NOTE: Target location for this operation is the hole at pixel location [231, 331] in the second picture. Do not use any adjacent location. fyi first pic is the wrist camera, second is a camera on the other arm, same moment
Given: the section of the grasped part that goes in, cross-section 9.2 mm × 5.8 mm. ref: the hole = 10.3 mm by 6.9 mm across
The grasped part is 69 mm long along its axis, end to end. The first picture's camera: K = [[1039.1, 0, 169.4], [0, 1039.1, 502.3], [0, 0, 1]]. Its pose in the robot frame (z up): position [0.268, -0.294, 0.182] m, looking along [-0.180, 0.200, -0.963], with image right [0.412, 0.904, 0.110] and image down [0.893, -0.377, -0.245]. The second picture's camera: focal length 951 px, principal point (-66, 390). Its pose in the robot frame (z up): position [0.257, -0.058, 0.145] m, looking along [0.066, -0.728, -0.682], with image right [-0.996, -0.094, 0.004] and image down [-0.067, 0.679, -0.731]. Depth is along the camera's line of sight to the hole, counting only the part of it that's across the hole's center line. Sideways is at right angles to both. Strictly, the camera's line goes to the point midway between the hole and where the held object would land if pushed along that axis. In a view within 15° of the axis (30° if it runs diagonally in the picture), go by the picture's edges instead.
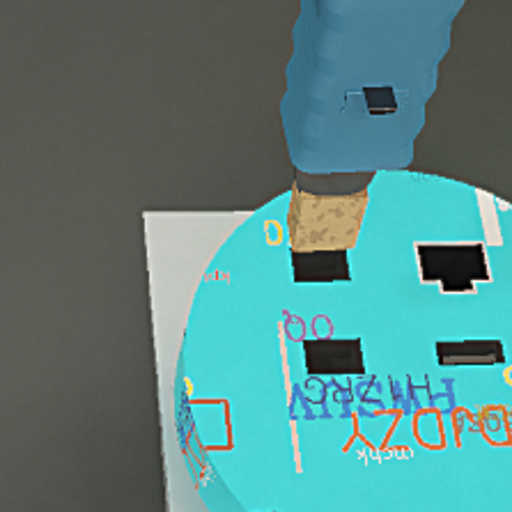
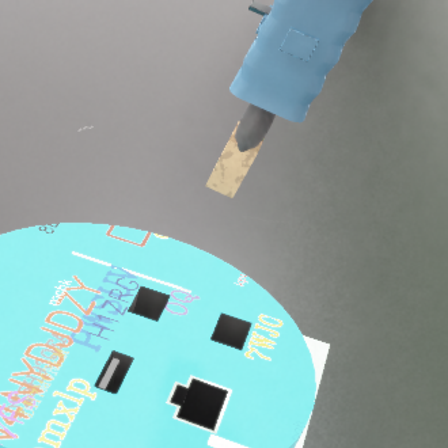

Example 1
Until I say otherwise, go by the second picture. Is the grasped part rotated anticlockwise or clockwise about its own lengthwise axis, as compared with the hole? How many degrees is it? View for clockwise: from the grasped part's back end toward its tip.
0 deg
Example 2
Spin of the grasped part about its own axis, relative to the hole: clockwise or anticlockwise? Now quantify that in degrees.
0 deg
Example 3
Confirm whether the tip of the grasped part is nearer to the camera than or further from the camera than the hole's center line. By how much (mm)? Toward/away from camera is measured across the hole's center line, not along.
Further, 8.9 mm
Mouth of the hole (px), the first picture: (320, 264)
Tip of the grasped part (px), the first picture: (319, 235)
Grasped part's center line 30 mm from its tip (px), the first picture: (361, 66)
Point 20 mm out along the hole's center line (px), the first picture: (350, 197)
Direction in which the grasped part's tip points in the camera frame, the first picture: [-0.04, 0.46, 0.89]
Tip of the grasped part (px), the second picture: (223, 182)
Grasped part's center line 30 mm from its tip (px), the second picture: (299, 42)
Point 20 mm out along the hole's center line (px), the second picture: (260, 254)
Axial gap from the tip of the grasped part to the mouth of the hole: 27.7 mm
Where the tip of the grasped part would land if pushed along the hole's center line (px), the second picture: (187, 291)
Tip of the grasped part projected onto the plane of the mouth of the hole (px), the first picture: (281, 325)
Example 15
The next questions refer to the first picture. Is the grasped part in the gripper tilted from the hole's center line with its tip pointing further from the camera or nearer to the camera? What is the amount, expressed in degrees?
Nearer, 7 deg
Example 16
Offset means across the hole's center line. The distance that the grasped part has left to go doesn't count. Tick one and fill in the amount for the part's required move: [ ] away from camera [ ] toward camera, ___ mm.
Away from camera, 14.3 mm
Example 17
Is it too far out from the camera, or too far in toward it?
Too far in toward the camera, 14.3 mm.
